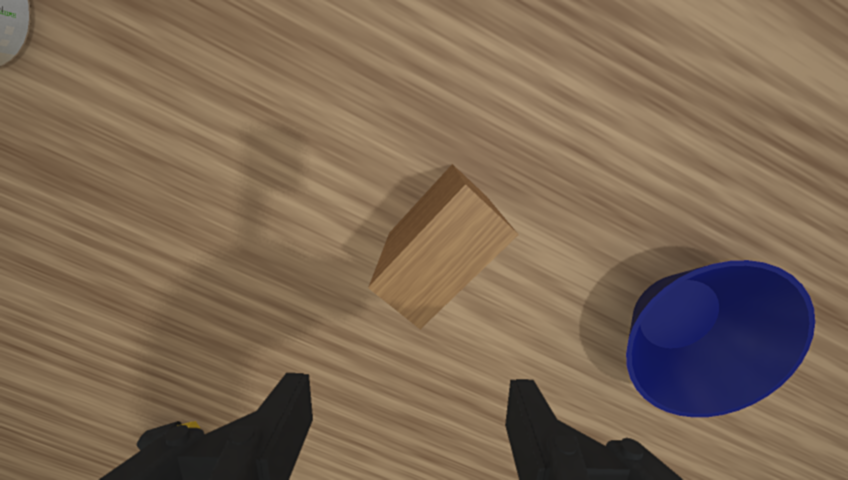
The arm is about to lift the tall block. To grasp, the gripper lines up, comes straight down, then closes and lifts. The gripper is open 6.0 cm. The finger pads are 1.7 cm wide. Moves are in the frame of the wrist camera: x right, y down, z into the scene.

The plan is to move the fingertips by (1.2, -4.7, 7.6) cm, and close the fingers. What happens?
It's held firmly, and lifts cleanly.

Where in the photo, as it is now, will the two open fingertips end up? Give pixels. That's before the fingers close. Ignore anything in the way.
(381, 242) and (497, 245)

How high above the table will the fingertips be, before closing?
6.3 cm

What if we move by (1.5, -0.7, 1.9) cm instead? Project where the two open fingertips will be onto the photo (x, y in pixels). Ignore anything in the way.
(369, 354) and (536, 358)

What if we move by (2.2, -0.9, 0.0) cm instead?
(383, 368) and (579, 374)

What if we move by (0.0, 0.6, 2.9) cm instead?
(335, 379) and (489, 383)

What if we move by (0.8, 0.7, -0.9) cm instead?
(328, 437) and (542, 443)

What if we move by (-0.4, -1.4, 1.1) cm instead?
(308, 340) and (486, 345)

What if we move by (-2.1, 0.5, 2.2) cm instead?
(272, 383) and (436, 388)

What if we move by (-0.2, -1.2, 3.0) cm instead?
(331, 332) and (484, 336)

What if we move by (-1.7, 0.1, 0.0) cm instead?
(254, 398) and (450, 404)
